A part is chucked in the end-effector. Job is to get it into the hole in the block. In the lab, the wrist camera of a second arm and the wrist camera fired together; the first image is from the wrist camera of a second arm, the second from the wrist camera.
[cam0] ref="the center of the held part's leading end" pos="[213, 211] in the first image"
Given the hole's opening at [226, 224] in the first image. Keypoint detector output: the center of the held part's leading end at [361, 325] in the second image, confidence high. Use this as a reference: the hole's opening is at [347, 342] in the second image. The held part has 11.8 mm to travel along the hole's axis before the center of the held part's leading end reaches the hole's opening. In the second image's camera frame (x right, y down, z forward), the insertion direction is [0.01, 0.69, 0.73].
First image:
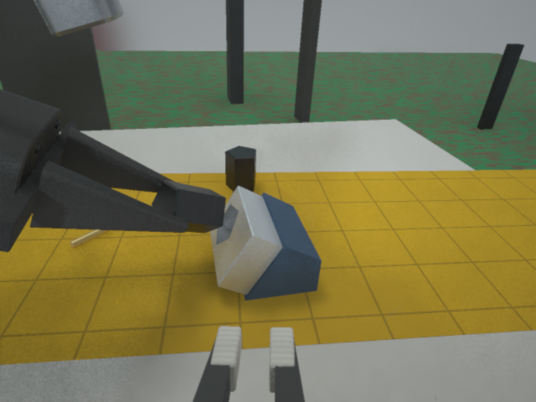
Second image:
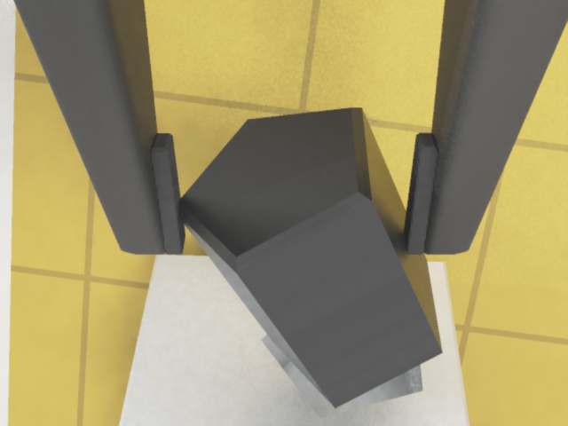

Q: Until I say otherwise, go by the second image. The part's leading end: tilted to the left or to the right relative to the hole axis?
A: Right

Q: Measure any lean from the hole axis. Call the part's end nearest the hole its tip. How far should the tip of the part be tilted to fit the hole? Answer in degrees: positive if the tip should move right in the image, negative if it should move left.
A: -22°

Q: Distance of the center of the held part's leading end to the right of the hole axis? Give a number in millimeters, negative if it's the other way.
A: 2.0

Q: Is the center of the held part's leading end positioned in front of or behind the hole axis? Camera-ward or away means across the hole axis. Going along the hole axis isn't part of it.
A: In front

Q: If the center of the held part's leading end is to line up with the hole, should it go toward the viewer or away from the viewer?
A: Away

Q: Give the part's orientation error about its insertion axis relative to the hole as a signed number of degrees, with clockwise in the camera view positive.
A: -2°
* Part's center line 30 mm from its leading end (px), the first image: [172, 205]
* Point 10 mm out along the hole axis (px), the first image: [212, 219]
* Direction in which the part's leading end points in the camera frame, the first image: [0.68, 0.14, 0.72]
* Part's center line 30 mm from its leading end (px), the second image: [289, 202]
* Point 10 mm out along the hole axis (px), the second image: [351, 309]
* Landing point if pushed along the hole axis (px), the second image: [356, 364]
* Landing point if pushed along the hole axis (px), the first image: [229, 218]

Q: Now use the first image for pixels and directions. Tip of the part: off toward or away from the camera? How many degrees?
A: Away, 20°

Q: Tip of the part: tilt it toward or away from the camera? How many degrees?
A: Toward, 20°
